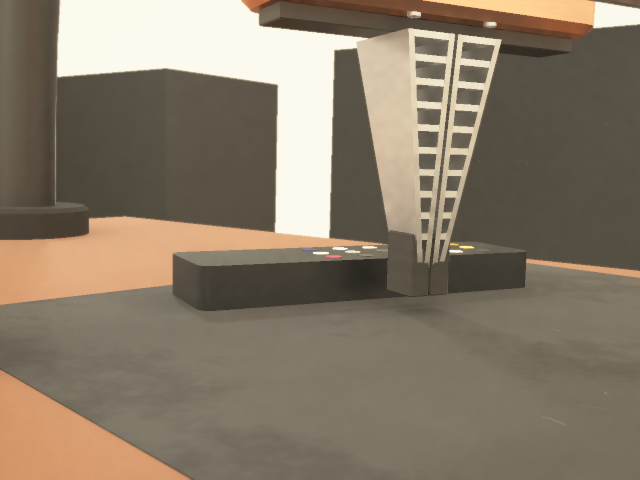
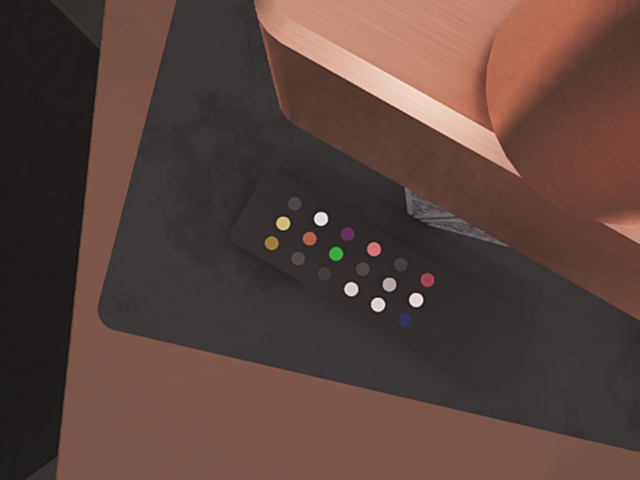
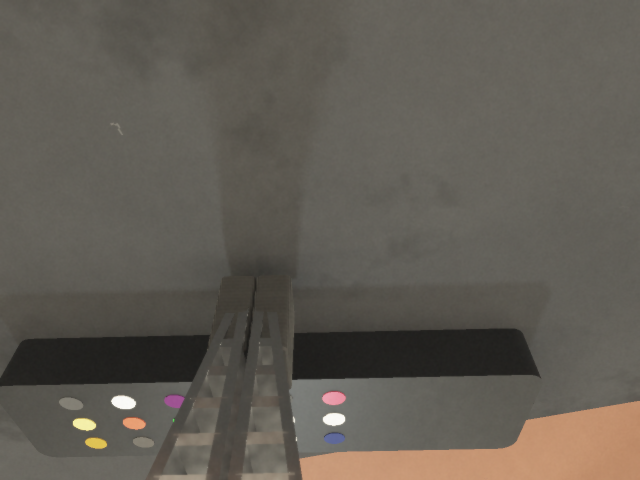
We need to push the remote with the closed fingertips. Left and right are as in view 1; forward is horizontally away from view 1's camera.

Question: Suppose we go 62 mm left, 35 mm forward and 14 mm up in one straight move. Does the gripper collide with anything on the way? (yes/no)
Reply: yes
